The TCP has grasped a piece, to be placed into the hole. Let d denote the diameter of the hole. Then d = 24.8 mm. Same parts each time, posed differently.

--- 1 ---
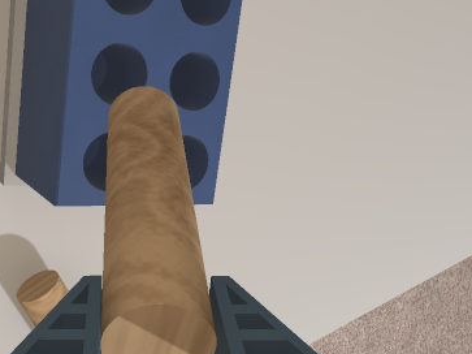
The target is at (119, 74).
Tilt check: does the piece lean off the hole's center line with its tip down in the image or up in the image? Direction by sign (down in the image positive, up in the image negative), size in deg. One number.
-24.9
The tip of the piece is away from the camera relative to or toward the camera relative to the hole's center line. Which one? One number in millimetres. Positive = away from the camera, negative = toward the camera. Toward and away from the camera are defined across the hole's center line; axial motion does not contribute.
-4.4
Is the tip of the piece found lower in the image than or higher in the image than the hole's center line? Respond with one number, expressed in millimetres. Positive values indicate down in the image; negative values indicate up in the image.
13.6
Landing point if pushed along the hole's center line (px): (102, 106)
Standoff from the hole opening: 35.4 mm

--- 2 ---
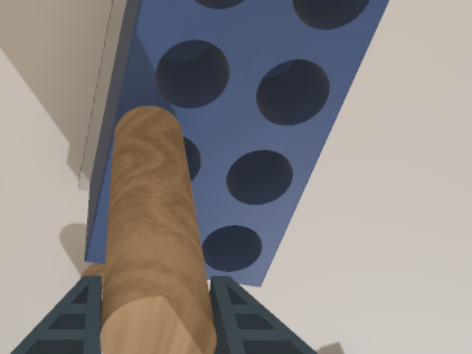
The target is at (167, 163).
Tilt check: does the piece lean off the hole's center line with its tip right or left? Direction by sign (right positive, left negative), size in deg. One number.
0.5
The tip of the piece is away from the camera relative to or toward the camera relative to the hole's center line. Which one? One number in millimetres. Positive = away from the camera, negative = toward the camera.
-13.2
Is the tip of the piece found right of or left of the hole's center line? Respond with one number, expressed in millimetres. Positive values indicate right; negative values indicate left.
-6.1
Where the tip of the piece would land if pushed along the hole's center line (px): (147, 133)
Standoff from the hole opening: 2.9 mm

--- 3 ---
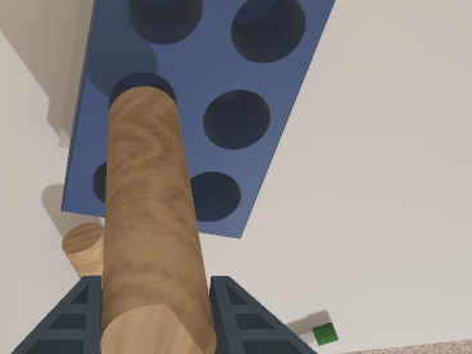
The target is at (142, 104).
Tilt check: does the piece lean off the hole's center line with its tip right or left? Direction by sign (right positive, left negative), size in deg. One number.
0.0
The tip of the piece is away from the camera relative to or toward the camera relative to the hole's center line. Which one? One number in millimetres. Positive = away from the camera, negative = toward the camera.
0.0
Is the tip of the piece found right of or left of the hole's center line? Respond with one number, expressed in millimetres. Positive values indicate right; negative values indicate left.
0.0
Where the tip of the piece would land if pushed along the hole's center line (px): (142, 104)
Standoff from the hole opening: 11.0 mm

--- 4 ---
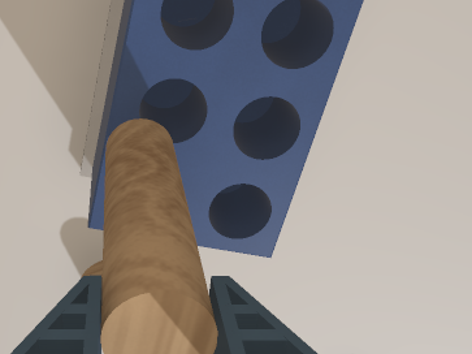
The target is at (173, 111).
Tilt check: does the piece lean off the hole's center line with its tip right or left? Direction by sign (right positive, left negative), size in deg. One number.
-0.2
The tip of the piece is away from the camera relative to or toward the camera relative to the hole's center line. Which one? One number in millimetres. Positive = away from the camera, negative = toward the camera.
8.6
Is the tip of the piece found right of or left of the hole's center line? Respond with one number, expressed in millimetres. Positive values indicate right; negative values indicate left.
-14.3
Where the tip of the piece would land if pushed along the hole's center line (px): (138, 140)
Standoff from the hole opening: 10.1 mm

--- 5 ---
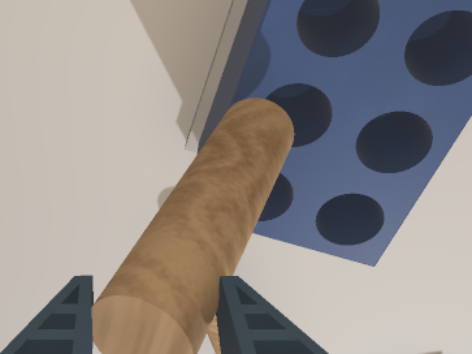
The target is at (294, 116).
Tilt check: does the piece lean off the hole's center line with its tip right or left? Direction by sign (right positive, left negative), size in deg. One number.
14.8
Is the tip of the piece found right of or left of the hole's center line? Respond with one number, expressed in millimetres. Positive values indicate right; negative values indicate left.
-12.8
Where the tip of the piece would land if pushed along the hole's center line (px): (256, 114)
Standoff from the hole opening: 12.1 mm

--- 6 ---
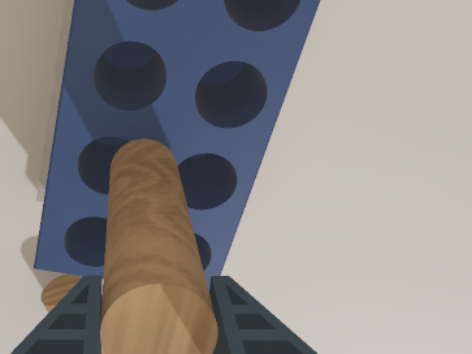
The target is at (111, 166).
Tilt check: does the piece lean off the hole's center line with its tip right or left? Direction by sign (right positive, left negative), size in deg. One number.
0.0
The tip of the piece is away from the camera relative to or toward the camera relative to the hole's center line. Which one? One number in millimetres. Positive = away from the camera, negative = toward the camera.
-0.4
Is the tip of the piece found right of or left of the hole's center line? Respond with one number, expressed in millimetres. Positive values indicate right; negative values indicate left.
11.9
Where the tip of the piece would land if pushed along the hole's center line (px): (143, 165)
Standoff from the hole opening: 4.4 mm

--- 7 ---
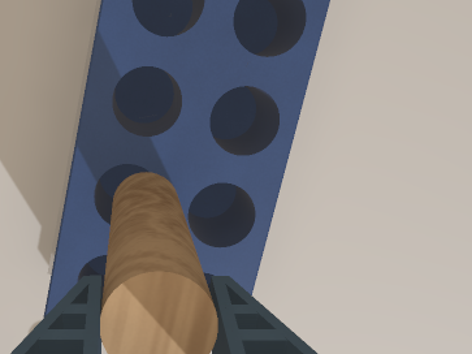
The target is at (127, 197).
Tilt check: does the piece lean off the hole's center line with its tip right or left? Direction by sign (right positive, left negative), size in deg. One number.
0.0
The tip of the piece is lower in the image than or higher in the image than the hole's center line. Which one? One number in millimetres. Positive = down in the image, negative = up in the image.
2.7
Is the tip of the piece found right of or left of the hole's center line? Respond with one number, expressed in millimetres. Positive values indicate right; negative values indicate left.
6.7
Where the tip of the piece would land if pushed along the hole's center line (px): (145, 204)
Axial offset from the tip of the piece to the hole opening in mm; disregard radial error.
Can't tell exactly from nearly end-on: roughly 0 to 16 mm. A look from the side would settle it.

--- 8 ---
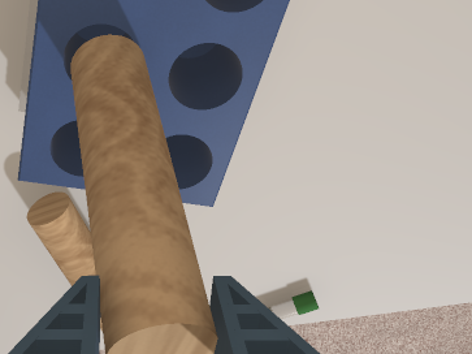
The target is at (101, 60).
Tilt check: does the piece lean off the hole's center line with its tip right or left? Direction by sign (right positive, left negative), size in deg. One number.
-5.8
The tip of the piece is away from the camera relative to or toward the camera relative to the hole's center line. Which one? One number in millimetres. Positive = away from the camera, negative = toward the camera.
1.0
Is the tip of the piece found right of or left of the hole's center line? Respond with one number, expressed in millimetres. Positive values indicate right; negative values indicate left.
2.2
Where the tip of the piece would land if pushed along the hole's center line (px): (107, 63)
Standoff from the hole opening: 2.9 mm
